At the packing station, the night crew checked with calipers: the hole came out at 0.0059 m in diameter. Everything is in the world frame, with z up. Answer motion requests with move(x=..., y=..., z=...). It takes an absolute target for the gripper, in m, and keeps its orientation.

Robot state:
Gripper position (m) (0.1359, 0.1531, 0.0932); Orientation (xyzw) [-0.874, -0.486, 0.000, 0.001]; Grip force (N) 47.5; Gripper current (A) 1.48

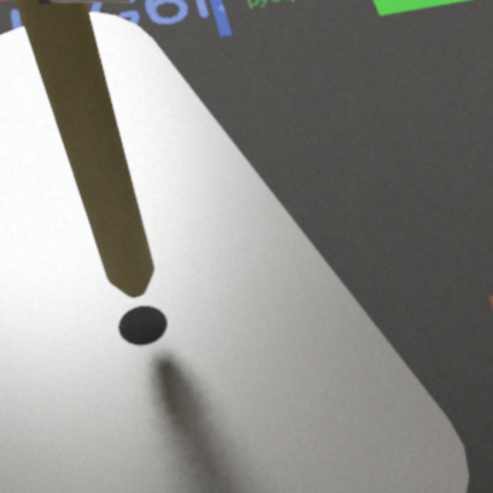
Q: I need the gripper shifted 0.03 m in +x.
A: move(x=0.1659, y=0.1531, z=0.0932)

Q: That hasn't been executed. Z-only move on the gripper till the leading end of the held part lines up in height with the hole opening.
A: move(x=0.1359, y=0.1531, z=0.0879)
